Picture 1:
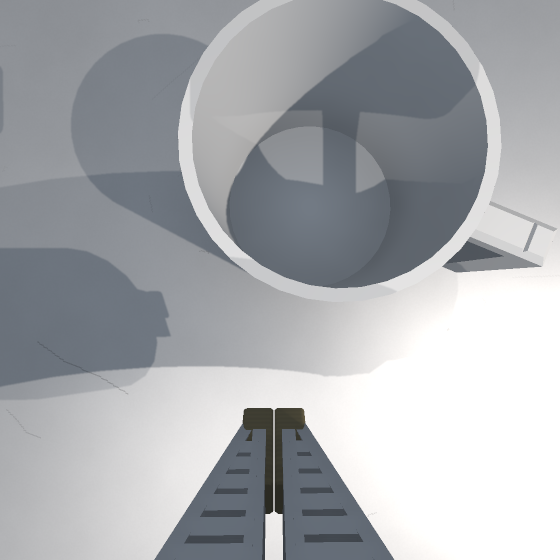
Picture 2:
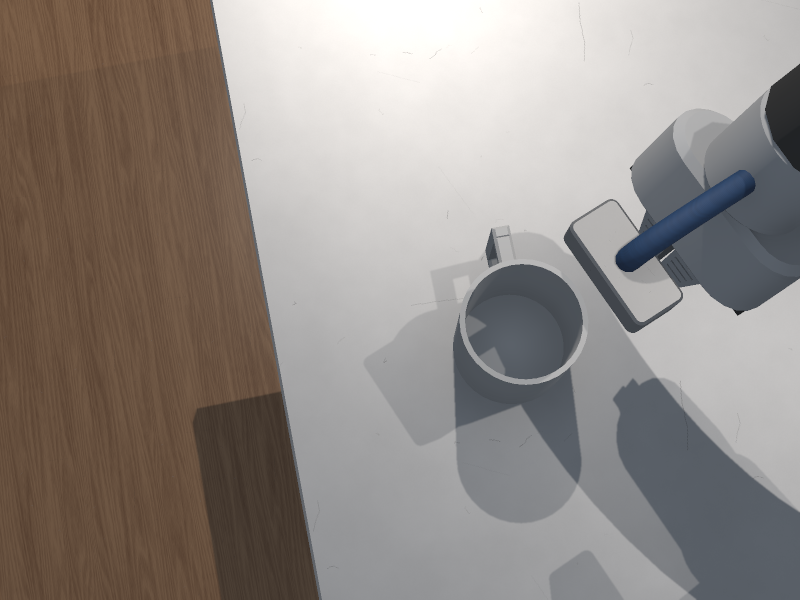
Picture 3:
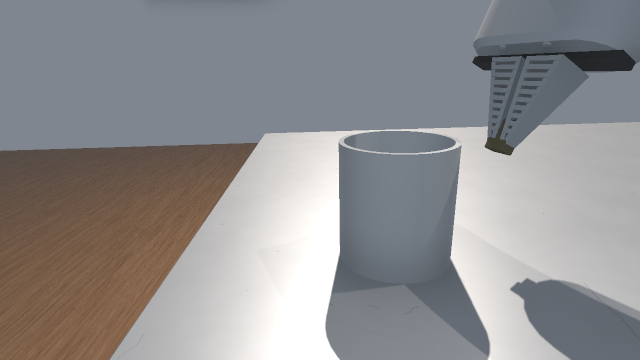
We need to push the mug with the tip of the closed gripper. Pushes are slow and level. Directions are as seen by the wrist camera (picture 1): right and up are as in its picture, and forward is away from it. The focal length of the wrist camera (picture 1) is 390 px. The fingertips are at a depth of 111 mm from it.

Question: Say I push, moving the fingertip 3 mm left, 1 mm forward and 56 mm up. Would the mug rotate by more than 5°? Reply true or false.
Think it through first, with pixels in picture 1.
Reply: The push goes from [273, 421] to [263, 224].
In picture 1, it goes mostly up.
The center of mass is at [332, 194]. Projected to the push's height, it's at [352, 164].
The push's line passes left of the center of mass.
Pushing up, left of the center of mass, turns it clockwise.
Answer: true
